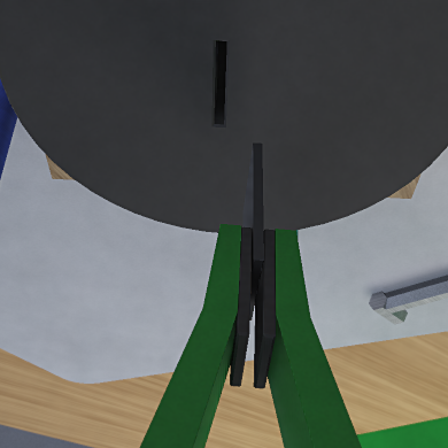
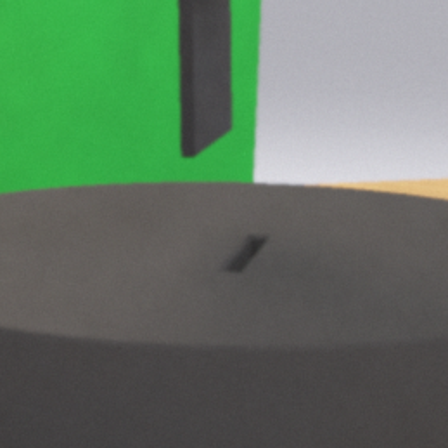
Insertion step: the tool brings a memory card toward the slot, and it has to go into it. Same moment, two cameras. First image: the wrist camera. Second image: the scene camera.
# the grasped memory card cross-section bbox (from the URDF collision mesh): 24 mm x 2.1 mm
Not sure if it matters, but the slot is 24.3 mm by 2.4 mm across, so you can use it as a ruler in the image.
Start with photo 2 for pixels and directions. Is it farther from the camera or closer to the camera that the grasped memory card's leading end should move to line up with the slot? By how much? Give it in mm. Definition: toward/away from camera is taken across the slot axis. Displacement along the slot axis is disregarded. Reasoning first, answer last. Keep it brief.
Photo 2: leading end at [207, 143], slot at [245, 252]
Photo 1: leading end at [252, 178], slot at [220, 86]
Let g be the gap along the axis, d the offset away from photo 2's camera, and s the offset to the right in photo 2
s ≈ -5.6 mm
In photo 2 it looks 15.5 mm out along the axis: 0.98 g + 0.21 d = 15.5
In photo 1 it looks 20.3 mm out along the axis: 0.67 g + 0.73 d + 0.16 s = 20.3
Solving: g = 11.9 mm, d = 18.1 mm
=> Closer, 18.1 mm
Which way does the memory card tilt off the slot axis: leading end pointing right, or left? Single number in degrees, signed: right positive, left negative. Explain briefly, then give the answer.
Leading end at [207, 143]
20 mm back along its center line: [205, 2]
If it were straight, that would be at [210, 2]
The difference has a component of 4.9 px left
At about 7.09 px/mm, that's 4.9 / 7.09 = 0.7 mm
Its back end leans asin(0.7 / 20) = 2° that way, so its leading end points right
=> 2
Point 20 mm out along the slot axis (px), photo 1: [214, 152]
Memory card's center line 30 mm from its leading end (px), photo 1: [252, 284]
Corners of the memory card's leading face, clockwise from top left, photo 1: [252, 142], [262, 142], [251, 210], [243, 210]
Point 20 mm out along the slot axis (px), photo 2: [248, 106]
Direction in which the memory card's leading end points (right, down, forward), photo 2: [0.04, 0.96, 0.29]
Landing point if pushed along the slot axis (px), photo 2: [205, 226]
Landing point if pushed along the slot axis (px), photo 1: [253, 141]
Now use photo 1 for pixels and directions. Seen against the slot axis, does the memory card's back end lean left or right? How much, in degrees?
Right, 2 degrees
